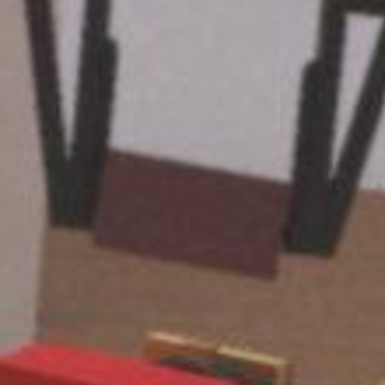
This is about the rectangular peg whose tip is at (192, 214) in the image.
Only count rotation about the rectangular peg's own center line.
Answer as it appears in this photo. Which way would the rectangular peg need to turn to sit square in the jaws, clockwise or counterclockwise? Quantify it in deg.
Counterclockwise, 5 degrees

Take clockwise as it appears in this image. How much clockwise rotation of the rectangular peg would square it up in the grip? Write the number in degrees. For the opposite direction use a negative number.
-5
